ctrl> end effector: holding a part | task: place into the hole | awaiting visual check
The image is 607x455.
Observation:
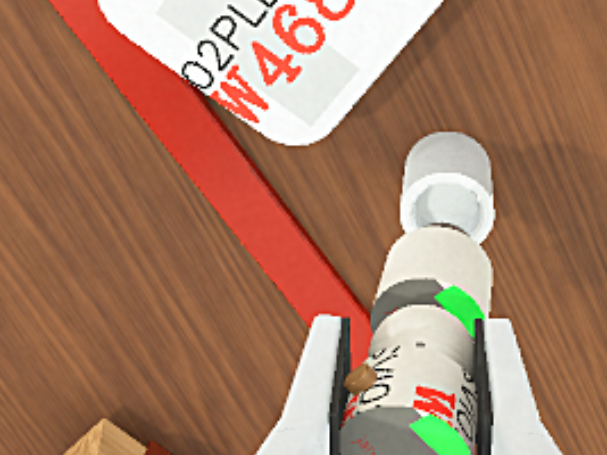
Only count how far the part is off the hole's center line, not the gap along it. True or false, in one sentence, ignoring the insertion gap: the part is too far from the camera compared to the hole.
False, it is not too far from the camera.

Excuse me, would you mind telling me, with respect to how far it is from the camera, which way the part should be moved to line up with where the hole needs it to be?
Farther from the camera

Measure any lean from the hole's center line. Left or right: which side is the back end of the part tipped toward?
Left
